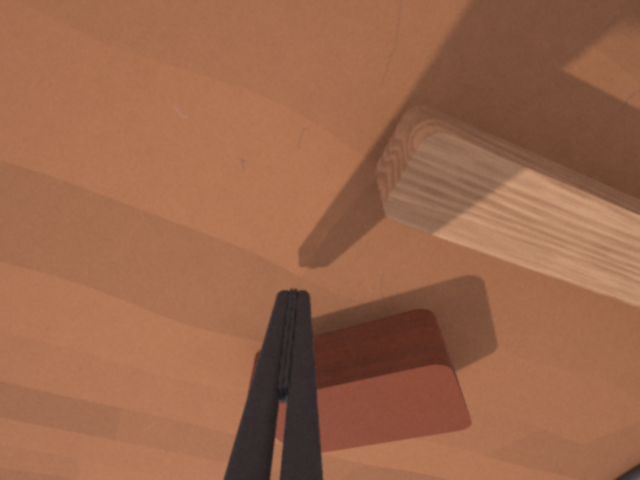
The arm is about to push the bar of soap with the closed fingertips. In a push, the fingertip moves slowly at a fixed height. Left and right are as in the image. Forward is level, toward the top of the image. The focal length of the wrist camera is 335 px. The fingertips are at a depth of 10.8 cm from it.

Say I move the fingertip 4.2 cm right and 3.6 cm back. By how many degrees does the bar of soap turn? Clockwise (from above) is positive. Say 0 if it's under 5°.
26

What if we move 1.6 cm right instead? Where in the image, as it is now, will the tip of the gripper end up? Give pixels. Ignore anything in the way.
[343, 297]

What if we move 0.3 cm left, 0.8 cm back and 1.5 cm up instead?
[280, 351]

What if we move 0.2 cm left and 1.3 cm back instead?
[291, 323]
